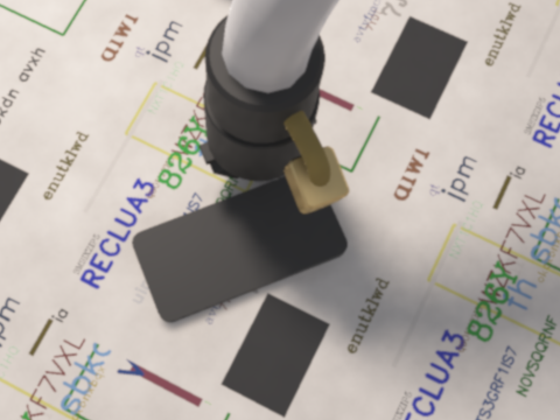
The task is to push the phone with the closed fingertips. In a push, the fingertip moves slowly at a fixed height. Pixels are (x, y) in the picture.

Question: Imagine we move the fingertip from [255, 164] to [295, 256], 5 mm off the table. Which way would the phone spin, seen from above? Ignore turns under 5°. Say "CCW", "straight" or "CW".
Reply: CW
